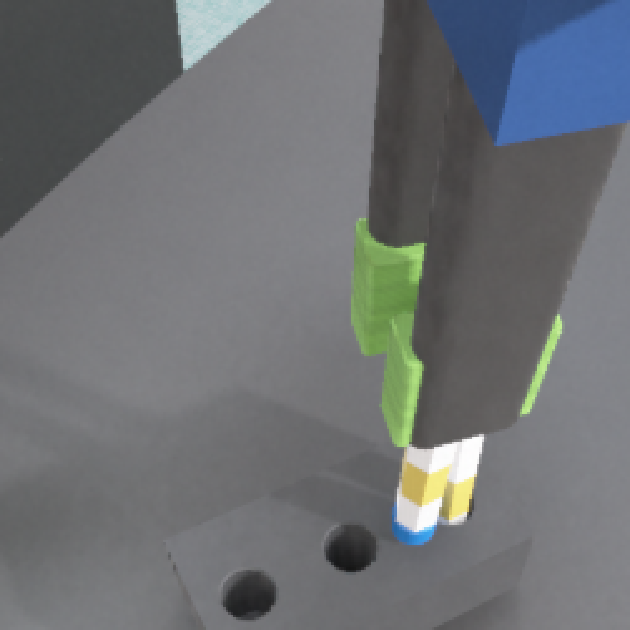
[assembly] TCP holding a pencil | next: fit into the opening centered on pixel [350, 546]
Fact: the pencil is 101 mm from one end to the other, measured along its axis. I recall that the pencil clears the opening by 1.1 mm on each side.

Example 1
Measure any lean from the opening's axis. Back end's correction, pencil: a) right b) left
b
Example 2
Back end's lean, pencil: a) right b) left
a
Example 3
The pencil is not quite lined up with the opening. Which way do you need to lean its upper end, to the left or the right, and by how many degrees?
To the left, 2°
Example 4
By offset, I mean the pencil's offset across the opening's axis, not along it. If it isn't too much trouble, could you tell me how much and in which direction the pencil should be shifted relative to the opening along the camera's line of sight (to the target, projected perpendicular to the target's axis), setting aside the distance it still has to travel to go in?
6 mm toward the camera
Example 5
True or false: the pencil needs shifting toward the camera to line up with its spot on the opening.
True
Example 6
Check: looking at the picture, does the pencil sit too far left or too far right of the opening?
Too far right
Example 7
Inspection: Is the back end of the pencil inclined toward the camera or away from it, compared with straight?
The back end is inclined 7° toward the camera.
